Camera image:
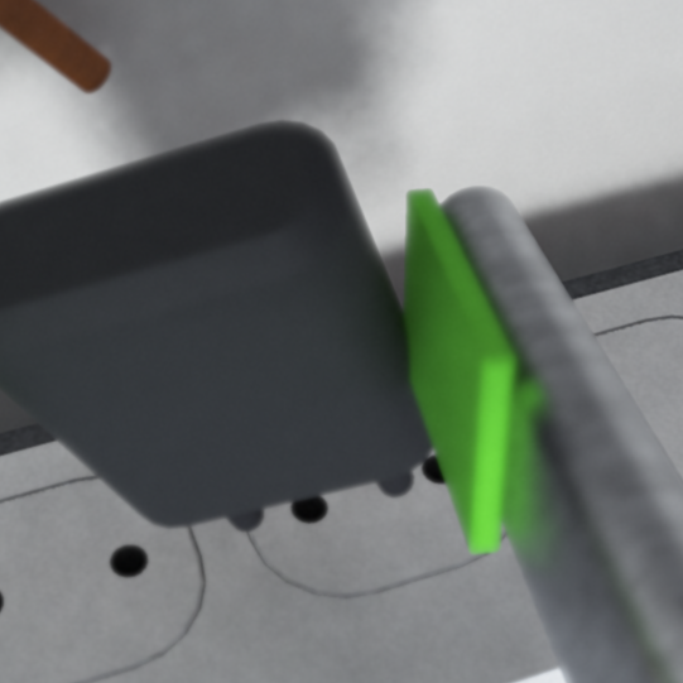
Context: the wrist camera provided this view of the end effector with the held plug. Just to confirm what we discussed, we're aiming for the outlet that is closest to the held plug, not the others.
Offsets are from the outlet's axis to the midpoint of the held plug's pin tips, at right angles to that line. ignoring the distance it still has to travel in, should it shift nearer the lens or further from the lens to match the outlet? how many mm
further from the lens, 11 mm
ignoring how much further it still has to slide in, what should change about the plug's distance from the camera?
make it farther
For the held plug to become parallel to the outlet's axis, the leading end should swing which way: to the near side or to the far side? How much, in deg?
14 degrees to the near side
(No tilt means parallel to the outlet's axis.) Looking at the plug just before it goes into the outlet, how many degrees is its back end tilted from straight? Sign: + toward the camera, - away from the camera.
+14°
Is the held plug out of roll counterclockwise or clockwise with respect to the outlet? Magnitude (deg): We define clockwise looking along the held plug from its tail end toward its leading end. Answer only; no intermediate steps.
14 degrees clockwise
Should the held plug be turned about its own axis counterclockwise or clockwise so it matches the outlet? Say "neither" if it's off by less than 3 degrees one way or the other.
counterclockwise
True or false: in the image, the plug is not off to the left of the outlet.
False
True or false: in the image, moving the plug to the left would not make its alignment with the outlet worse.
False
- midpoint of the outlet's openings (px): [375, 488]
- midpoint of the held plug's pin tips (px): [321, 499]
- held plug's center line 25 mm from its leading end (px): [263, 417]
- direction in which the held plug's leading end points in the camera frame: [0.29, 0.42, 0.86]
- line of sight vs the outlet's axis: 35 degrees
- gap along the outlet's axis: 12 mm
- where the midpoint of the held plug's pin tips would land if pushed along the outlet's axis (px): [318, 551]
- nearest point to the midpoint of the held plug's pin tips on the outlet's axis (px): [381, 434]
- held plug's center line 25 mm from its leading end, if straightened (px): [328, 369]
